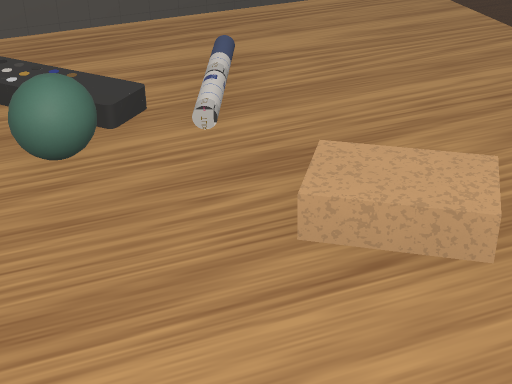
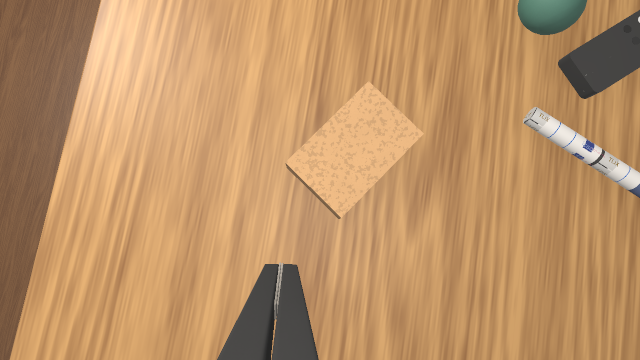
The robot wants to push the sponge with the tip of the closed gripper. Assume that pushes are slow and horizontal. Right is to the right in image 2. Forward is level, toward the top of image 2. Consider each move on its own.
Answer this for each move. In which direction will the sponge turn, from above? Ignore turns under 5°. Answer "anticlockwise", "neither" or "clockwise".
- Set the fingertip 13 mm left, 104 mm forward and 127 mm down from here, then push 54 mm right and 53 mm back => anticlockwise
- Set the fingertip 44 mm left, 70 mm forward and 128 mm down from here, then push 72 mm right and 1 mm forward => anticlockwise
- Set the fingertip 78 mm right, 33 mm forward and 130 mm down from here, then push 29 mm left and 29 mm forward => clockwise
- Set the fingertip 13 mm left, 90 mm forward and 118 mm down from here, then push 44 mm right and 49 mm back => anticlockwise
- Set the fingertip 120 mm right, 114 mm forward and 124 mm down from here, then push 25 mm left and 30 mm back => clockwise
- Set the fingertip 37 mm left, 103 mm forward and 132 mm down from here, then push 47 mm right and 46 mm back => anticlockwise
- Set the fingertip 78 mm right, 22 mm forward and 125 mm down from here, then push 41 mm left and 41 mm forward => clockwise
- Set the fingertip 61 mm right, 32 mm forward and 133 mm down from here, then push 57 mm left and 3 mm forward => clockwise
